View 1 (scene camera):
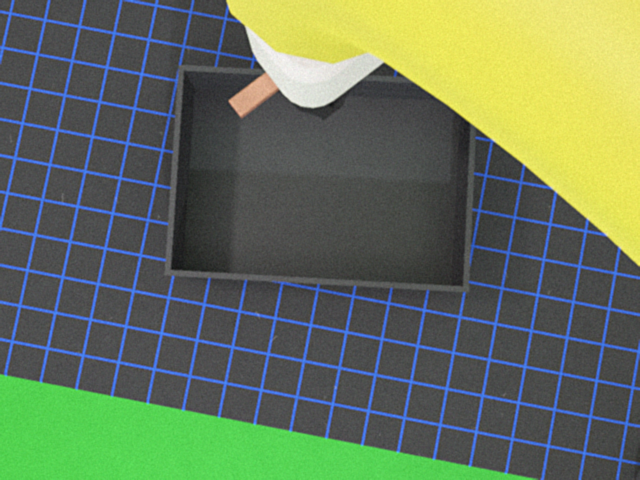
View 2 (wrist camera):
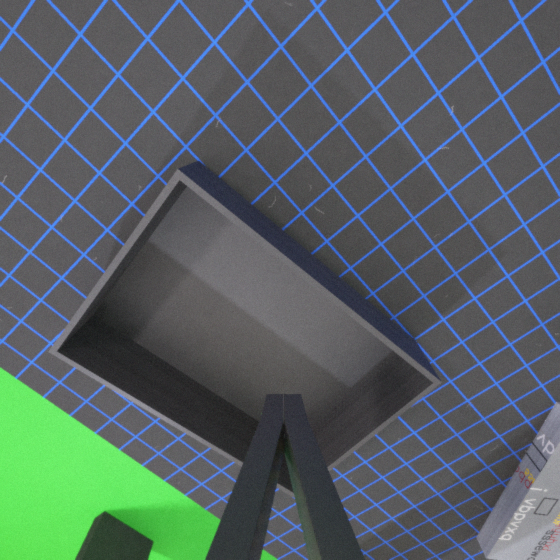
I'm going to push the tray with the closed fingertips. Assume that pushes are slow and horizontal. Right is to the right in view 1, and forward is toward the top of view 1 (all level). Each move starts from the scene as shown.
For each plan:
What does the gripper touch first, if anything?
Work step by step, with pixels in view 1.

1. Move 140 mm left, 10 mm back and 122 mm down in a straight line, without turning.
Path of the gripper's tip: [323, 101] to [142, 151]
Height above the table: 124 mm to 1 mm
After 119 mm, a finger hits the tray at [179, 131].
Answer: The tray

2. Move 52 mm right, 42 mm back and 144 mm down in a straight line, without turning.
Path of the gripper's tip: [323, 101] to [388, 195]
Height above the table: 124 mm to -20 mm
After 133 mm, a finger hits the tray at [394, 186].
Answer: The tray

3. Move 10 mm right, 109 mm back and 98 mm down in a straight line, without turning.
Path of the gripper's tip: [323, 101] to [336, 280]
Height above the table: 124 mm to 26 mm
After 129 mm, a finger hits the tray at [332, 279].
Answer: The tray
